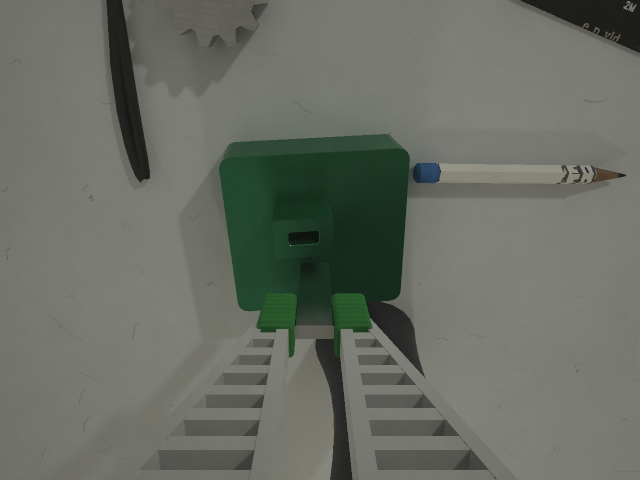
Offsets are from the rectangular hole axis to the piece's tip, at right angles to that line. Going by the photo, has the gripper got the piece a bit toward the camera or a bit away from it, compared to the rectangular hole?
A bit away from the camera, 6 mm.
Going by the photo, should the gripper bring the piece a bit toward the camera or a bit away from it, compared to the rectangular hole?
A bit toward the camera, 6 mm.
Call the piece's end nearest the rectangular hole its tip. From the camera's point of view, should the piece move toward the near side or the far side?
Toward the near side.
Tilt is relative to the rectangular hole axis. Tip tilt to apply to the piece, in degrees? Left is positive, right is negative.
+3°
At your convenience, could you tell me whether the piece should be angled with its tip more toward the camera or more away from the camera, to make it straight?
Toward
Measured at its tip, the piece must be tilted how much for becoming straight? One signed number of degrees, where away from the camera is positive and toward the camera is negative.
-10°
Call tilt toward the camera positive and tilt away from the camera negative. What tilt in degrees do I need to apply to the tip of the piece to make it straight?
+10°
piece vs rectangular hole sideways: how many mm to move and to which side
2 mm, left
